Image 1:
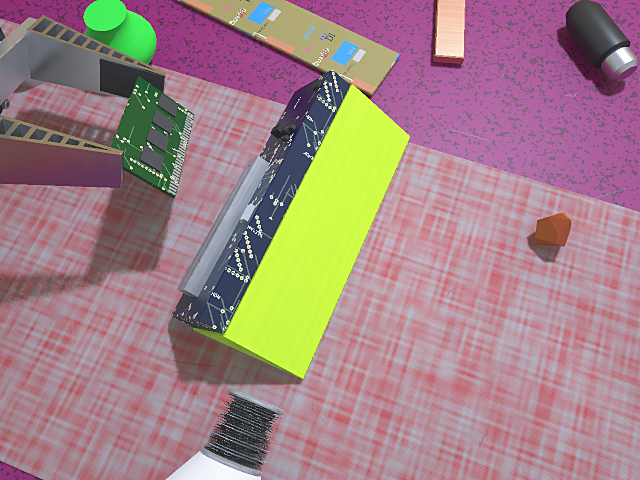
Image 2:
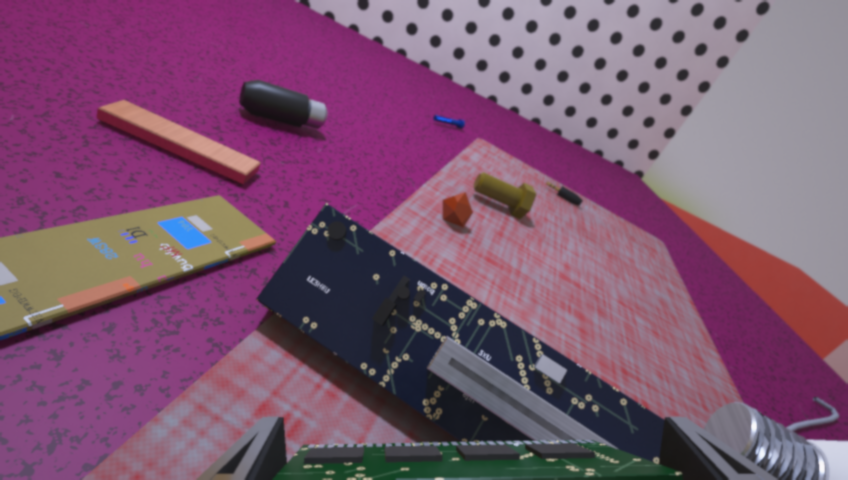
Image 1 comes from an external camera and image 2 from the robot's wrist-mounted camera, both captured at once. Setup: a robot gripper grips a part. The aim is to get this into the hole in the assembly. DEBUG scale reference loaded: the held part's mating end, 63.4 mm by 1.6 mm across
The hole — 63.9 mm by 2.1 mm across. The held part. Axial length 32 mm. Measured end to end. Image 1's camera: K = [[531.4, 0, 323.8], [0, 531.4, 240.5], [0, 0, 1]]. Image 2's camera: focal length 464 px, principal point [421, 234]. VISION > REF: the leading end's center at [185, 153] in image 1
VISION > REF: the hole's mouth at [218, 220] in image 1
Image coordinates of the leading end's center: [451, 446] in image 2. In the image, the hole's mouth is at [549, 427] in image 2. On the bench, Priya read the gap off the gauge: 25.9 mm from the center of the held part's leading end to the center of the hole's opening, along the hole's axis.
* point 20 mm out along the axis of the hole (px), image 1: [181, 196]
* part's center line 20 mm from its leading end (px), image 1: [148, 129]
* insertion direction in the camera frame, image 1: [0.73, 0.52, 0.44]
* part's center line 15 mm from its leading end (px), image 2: [464, 460]
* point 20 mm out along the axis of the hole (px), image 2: [572, 441]
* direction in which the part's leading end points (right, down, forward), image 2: [-0.09, 0.26, 0.96]
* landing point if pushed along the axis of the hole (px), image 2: [446, 426]
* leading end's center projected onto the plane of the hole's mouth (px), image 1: [229, 183]
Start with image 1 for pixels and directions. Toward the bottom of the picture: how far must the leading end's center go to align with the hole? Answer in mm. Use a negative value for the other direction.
17.3
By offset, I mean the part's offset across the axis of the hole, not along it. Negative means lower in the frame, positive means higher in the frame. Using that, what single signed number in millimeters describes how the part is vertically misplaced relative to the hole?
+17.3 mm
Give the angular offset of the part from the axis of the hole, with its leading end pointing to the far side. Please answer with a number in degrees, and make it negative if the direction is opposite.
6
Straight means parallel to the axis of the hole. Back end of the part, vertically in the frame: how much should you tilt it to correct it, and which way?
2°, up
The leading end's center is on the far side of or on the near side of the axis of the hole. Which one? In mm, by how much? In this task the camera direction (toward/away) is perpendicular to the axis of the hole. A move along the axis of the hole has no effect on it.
far side, 21.9 mm
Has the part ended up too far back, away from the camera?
Yes
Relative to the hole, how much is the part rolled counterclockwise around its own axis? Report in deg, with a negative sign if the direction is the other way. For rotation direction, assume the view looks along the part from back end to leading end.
33
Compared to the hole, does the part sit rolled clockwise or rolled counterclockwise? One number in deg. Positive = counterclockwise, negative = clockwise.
33
